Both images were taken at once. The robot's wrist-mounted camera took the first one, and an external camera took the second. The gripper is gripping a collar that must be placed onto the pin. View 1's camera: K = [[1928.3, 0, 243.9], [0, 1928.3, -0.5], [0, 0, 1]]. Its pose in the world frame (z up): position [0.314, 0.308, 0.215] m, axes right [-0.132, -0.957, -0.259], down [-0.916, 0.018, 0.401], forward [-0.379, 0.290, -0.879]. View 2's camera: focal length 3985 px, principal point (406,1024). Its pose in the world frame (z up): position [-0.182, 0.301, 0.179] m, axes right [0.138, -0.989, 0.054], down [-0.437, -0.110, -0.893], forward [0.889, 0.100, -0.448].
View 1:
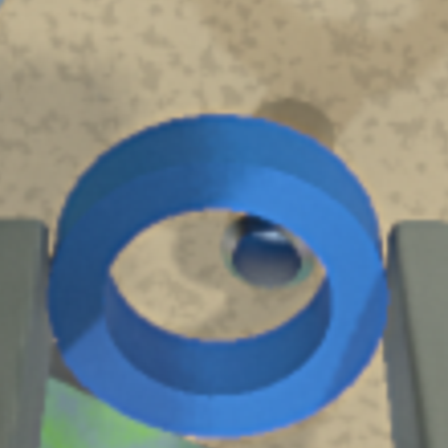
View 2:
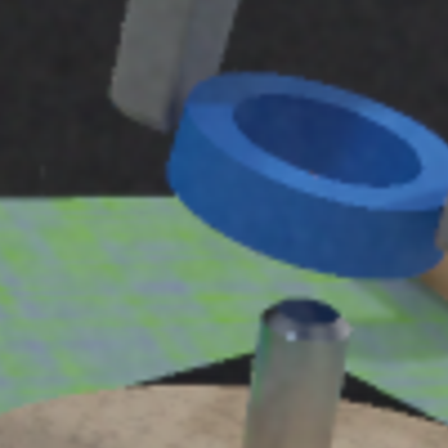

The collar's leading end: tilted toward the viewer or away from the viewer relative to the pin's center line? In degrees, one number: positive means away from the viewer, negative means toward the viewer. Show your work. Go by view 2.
Leading end at (306,211)
10 mm back along its center line: (333,124)
If it were straight, that would be at (320,120)
The difference has a component of 1.0 px toward the viewer
At about 3.3 px/mm, that's 1.0 / 3.3 = 0.3 mm
Its tail end leans asin(0.3 / 10) = 2° that way, so its leading end points away from the viewer
Answer: 2
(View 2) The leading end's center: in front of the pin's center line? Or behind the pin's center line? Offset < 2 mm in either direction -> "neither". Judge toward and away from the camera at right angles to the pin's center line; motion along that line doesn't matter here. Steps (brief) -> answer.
View 2: leading end at (306,211), pin at (307,311)
View 1: leading end at (218,252), pin at (266,260)
Let g be the gap along the axis, d the offset away from view 2's camera, and s the offset to the right in view 2
s ≈ -1.8 mm
In view 2 it looks 10.2 mm out along the axis: 0.93 g + 0.38 d = 10.2
In view 1 it looks 0.2 mm out along the axis: 0.59 g - 0.74 d - 0.33 s = 0.2
Solving: g = 8.1 mm, d = 7.0 mm
Answer: Behind
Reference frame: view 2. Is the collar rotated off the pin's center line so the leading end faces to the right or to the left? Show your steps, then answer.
Leading end at (306,211)
10 mm back along its center line: (333,124)
If it were straight, that would be at (320,120)
The difference has a component of 12.6 px to the right
At about 9.67 px/mm, that's 12.6 / 9.67 = 1.3 mm
Its tail end leans asin(1.3 / 10) = 7° that way, so its leading end points to the left
Answer: Left
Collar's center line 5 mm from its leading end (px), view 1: (218,284)
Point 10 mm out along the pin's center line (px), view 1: (253,322)
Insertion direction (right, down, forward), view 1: [0.13, -0.47, 0.87]
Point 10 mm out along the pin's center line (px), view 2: (322,221)
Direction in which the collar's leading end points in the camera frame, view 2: [-0.29, 0.79, 0.54]
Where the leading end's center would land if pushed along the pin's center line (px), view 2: (295,282)
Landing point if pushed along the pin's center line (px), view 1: (230,203)
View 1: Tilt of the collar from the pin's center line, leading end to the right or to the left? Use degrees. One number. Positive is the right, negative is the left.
-8
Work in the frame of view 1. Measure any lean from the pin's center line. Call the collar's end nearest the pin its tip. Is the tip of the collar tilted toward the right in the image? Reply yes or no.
no
